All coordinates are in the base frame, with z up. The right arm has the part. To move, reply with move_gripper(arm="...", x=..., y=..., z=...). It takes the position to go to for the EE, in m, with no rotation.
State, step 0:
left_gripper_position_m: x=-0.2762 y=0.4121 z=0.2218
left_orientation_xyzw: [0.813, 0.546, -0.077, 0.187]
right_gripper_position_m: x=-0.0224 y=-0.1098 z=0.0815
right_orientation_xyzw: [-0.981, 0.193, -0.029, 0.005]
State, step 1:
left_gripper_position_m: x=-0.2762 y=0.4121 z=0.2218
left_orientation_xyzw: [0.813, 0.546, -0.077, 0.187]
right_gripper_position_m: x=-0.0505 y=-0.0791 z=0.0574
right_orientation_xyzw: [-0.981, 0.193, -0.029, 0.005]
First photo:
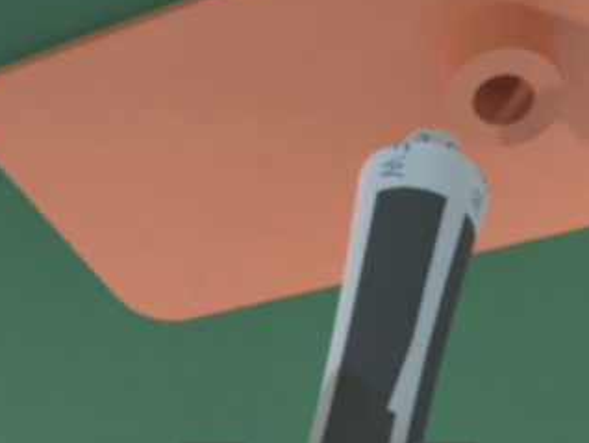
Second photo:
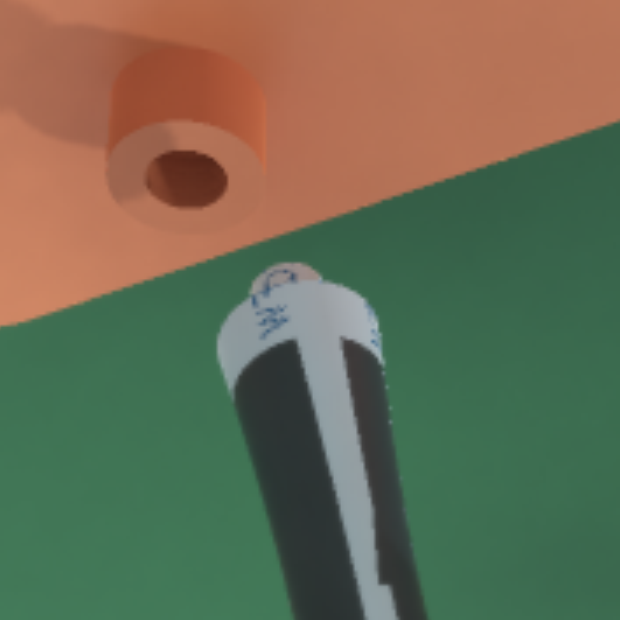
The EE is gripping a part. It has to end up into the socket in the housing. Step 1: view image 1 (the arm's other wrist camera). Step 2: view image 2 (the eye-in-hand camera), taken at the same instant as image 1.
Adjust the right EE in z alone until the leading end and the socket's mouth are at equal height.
move_gripper(arm="right", x=-0.0505, y=-0.0791, z=0.0472)
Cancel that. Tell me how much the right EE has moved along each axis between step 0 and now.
x=-0.0281 y=0.0307 z=-0.0241
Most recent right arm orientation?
[-0.981, 0.193, -0.029, 0.005]
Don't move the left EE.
move_gripper(arm="left", x=-0.2762, y=0.4121, z=0.2218)
